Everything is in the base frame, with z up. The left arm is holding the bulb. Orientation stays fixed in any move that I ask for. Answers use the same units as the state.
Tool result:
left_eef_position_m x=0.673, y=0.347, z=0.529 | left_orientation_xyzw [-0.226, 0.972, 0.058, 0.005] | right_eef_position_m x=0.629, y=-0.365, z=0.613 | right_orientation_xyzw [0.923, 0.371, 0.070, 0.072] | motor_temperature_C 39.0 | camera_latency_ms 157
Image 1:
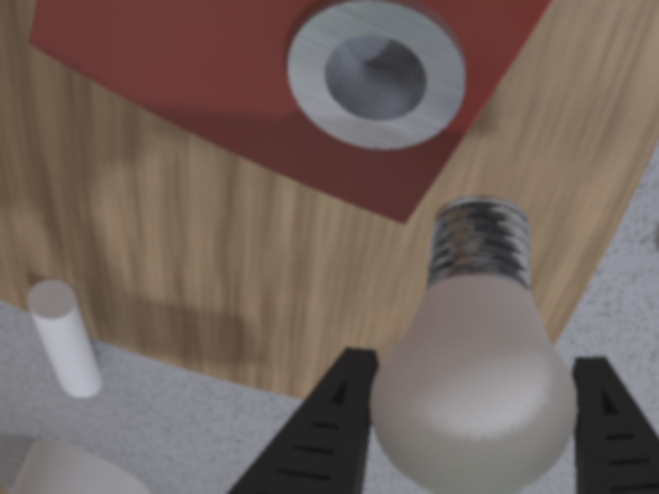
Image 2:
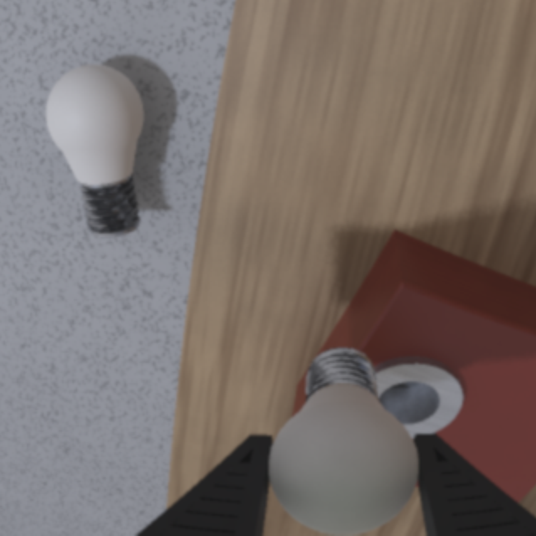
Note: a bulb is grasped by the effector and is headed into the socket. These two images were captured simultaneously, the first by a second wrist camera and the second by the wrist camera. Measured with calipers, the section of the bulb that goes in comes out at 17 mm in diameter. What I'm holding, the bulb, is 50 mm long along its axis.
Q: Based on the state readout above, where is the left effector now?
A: x=0.673, y=0.347, z=0.529

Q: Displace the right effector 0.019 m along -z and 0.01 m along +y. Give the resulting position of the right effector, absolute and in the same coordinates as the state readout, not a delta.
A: x=0.629, y=-0.355, z=0.594

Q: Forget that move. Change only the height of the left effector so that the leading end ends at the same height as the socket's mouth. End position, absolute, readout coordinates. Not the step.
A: x=0.673, y=0.347, z=0.517
